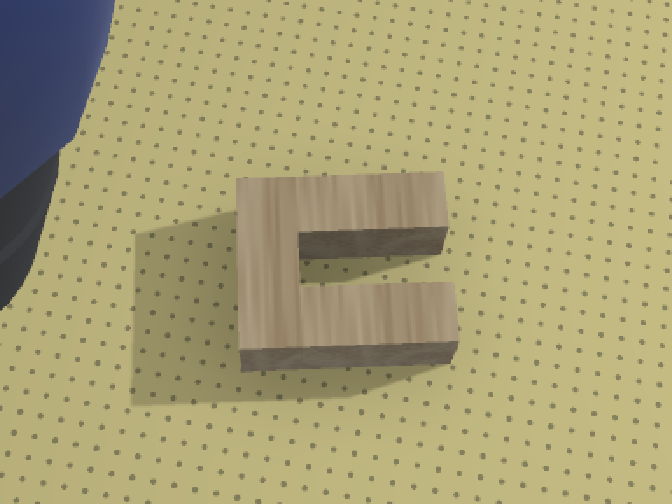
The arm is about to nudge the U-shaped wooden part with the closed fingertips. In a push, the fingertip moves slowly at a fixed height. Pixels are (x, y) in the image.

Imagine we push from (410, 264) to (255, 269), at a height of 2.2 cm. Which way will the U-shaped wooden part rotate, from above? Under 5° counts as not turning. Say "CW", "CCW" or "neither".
neither
